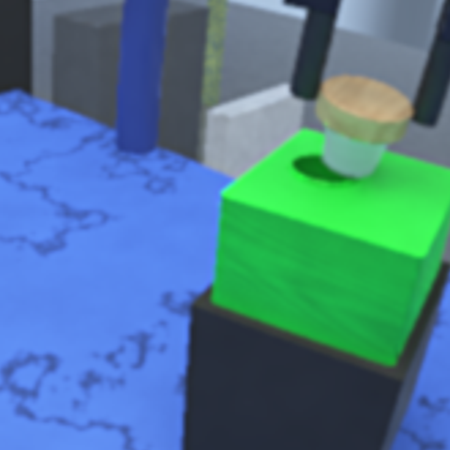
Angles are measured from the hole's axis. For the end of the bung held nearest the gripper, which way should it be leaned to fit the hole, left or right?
left
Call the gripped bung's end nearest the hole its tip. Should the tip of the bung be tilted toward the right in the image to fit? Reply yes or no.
yes
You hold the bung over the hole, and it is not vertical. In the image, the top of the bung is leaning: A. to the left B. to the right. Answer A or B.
B
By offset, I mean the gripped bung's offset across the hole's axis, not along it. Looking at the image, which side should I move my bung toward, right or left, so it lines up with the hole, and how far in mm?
Left, 10.6 mm
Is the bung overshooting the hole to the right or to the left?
right
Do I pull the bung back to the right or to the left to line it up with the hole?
left
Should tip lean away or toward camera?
toward
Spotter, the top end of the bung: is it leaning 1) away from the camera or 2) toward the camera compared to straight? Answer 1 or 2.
2
